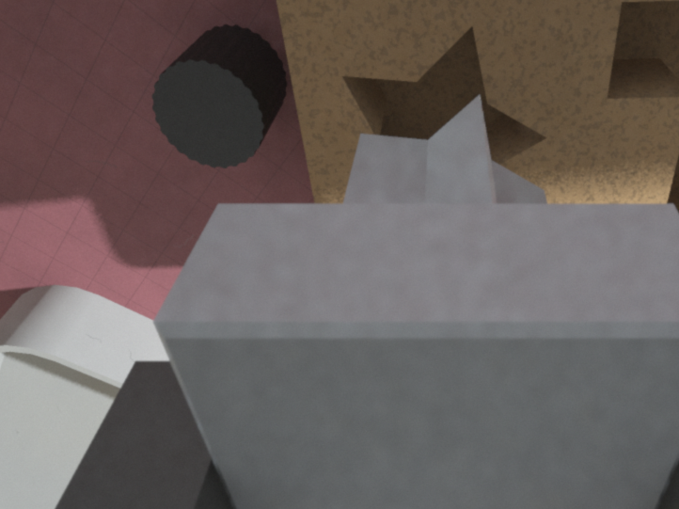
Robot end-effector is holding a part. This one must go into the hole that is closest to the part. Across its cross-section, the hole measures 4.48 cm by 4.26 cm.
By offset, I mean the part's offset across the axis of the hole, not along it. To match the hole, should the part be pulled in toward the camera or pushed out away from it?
Pulled in

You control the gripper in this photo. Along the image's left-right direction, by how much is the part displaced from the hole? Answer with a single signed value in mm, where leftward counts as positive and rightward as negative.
-1.6 mm
